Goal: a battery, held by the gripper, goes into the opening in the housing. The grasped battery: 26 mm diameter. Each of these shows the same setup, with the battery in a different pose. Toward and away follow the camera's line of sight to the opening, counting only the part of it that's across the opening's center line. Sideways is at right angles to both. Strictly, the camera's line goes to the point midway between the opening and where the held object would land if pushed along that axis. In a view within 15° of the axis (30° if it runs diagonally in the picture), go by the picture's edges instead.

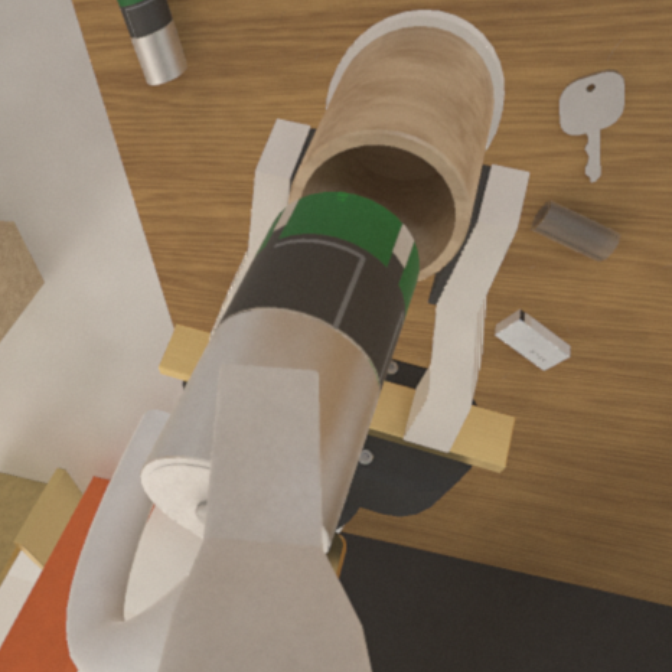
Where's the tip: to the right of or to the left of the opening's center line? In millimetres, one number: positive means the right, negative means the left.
-3.1

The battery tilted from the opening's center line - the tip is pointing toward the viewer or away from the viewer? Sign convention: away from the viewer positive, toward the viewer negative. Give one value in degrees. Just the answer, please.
0
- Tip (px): (340, 261)
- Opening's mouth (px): (373, 220)
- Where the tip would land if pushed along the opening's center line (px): (356, 216)

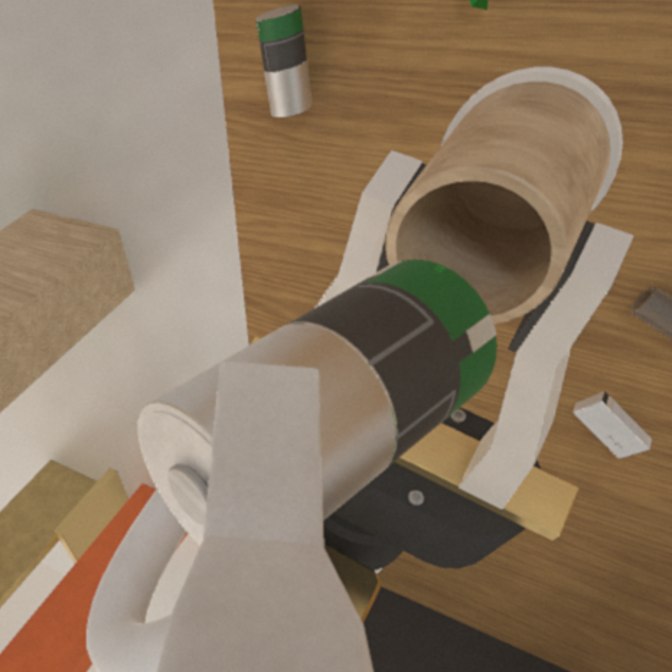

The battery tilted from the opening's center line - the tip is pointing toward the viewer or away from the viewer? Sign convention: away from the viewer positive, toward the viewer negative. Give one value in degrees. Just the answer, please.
+4

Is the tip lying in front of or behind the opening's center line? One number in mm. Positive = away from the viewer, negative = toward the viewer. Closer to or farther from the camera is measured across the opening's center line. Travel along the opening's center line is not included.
+2.2
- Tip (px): (423, 335)
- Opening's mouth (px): (468, 255)
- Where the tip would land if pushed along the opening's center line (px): (464, 265)

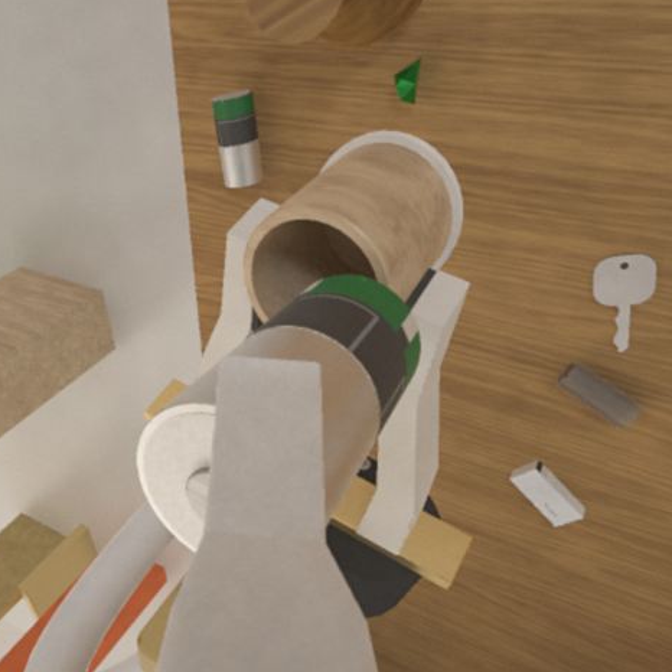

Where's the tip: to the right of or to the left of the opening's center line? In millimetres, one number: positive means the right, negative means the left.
+12.1

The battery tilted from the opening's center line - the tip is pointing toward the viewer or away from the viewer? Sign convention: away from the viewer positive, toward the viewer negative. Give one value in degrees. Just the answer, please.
+12
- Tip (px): (349, 344)
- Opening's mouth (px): (312, 289)
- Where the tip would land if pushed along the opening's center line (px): (361, 329)

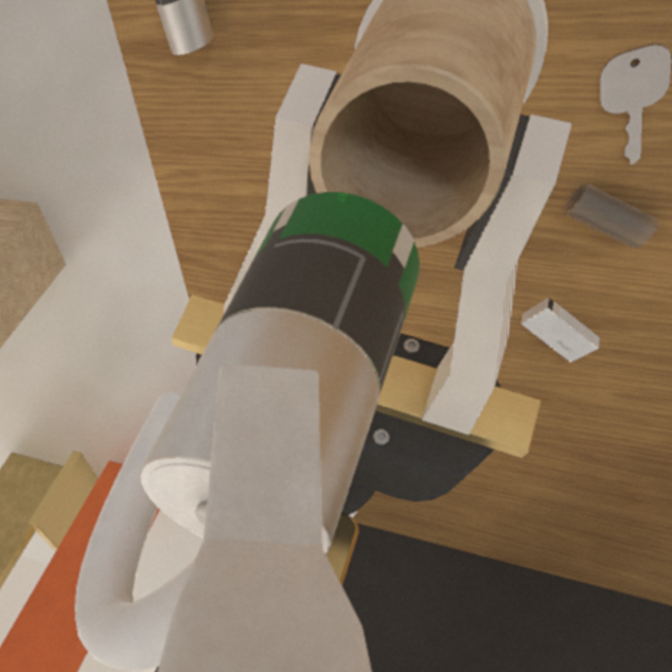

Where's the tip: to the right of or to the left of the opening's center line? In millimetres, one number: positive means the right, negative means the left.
-3.3

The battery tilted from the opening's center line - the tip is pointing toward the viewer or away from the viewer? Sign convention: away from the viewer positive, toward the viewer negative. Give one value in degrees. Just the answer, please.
+1

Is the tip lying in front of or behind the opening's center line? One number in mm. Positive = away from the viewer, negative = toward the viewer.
+8.8
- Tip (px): (340, 261)
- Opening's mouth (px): (400, 169)
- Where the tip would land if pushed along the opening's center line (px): (363, 206)

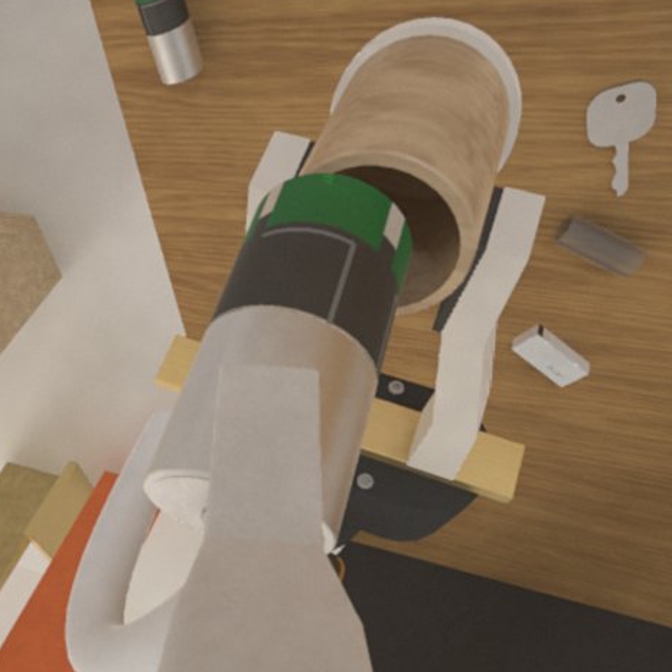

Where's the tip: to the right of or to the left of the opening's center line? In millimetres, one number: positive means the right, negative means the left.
-6.5

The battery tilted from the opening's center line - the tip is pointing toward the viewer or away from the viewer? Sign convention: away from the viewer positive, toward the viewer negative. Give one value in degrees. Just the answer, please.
-4
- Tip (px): (329, 242)
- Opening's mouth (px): (372, 245)
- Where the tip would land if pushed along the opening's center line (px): (333, 234)

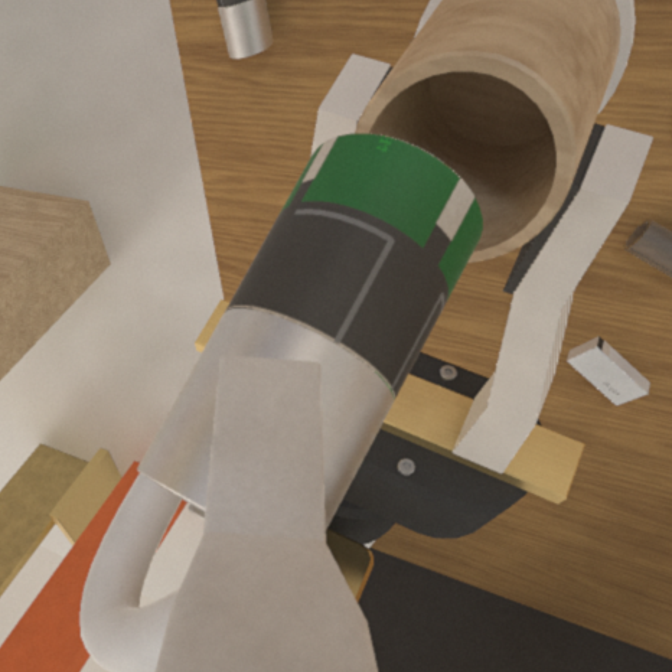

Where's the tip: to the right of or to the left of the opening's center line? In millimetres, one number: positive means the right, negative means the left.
-5.3

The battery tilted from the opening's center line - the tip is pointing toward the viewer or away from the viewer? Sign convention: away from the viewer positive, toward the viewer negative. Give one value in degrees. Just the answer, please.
-22
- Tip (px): (392, 203)
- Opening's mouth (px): (451, 173)
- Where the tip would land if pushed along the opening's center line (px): (416, 161)

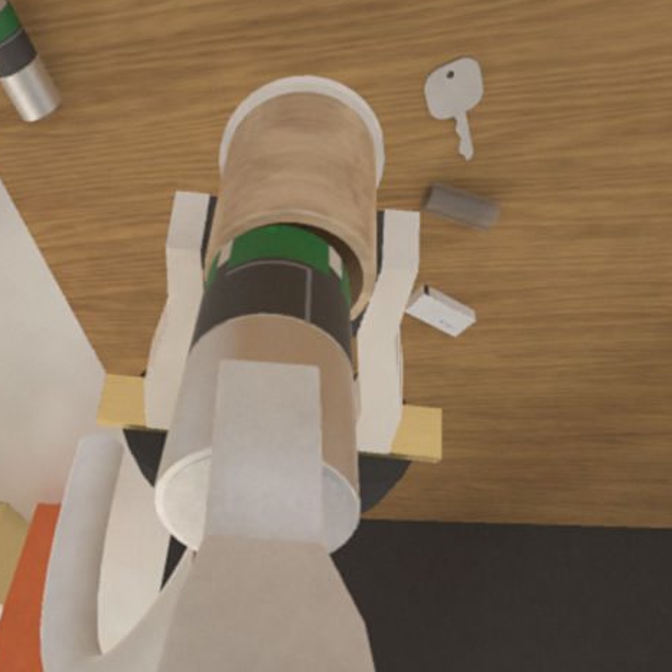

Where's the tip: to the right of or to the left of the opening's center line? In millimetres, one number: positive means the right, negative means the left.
-1.9

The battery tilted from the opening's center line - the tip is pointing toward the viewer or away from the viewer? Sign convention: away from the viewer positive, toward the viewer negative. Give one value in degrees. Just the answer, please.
+13

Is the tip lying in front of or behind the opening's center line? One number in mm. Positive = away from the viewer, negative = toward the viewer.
-0.1
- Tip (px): (276, 293)
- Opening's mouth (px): (288, 283)
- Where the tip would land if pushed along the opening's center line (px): (277, 282)

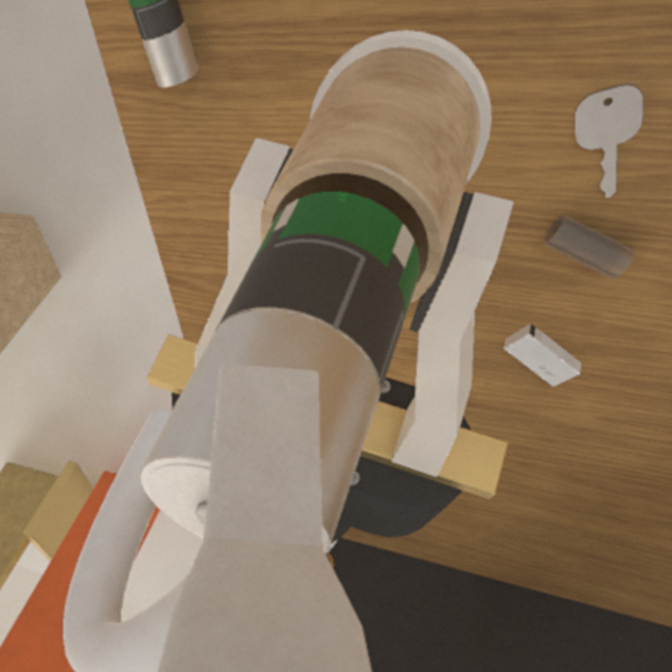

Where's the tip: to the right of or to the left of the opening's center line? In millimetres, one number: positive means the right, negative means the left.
0.0

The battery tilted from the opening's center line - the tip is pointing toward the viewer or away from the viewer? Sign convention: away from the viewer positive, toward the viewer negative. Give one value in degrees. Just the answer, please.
0

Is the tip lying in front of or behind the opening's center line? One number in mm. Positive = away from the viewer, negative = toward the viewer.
0.0
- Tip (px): (340, 261)
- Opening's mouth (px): (346, 248)
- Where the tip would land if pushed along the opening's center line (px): (346, 248)
